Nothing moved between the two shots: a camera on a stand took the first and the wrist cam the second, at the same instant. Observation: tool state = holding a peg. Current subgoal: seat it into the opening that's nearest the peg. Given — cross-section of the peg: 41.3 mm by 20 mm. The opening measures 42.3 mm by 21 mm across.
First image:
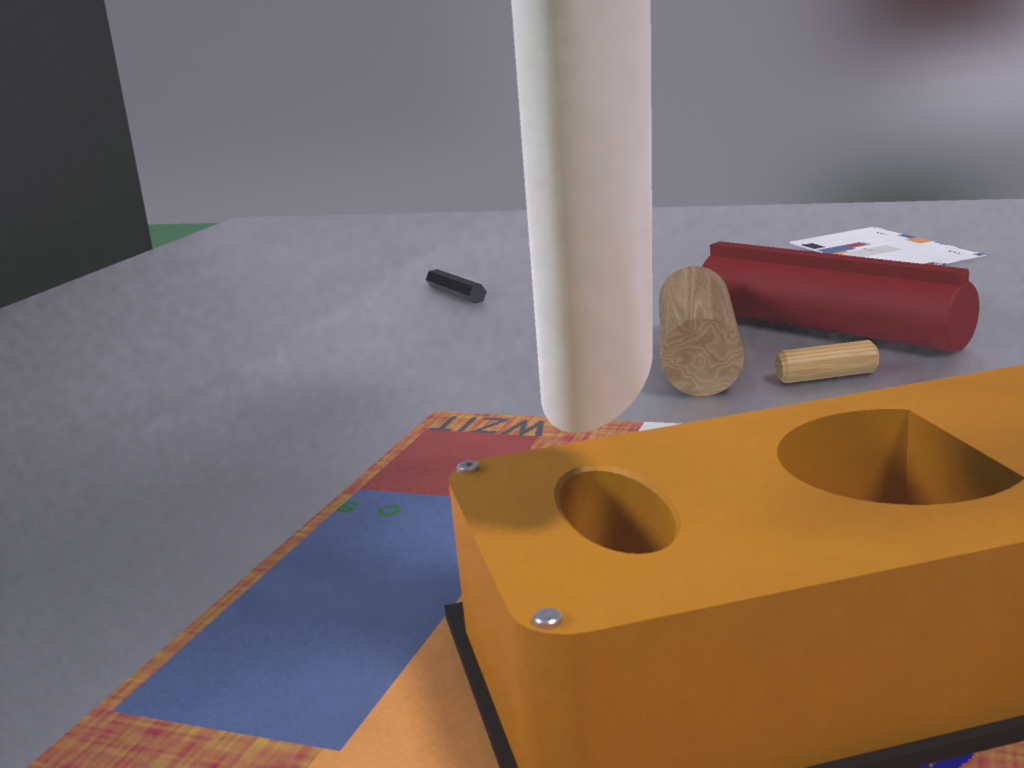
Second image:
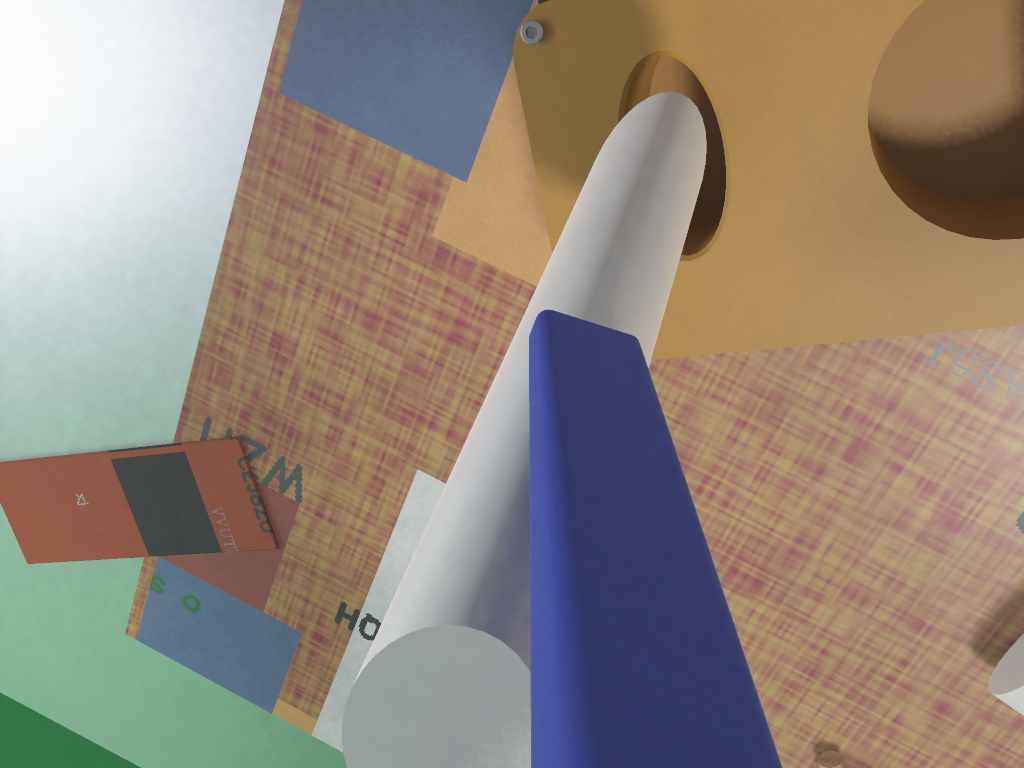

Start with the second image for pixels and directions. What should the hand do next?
Tilt the peg's back end 15 deg up in the image, pivoting on its tip. Twist it 32 deg counterclockwise, as seen from its back end. Shift the peg 2 mm right. Then slide it straight in.
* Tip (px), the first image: [598, 369]
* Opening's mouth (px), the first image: [614, 505]
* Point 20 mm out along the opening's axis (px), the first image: [609, 414]
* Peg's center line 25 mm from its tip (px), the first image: [593, 257]
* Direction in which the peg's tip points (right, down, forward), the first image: [0.08, 0.82, 0.57]
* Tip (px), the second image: [640, 192]
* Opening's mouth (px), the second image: [673, 159]
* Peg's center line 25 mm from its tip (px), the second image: [613, 264]
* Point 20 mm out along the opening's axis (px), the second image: [657, 180]
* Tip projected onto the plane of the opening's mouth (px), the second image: [665, 160]
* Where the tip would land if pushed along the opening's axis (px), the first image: [607, 506]
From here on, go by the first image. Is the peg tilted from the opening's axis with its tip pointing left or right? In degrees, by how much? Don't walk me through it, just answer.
1 deg left
